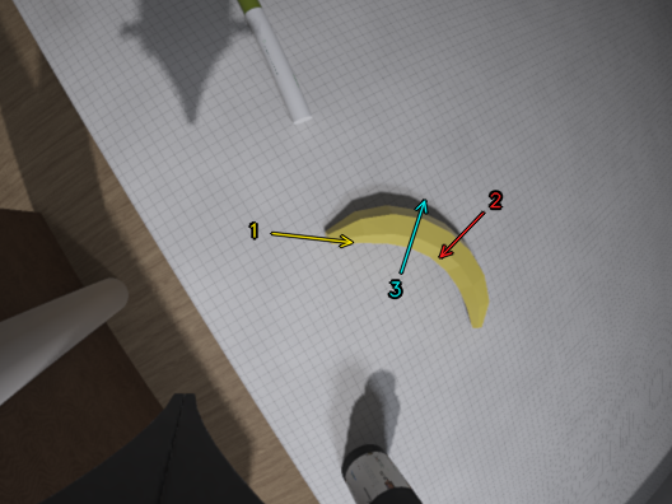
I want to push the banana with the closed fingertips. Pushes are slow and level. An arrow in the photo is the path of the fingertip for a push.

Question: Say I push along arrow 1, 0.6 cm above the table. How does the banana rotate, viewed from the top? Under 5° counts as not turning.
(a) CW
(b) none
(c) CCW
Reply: b
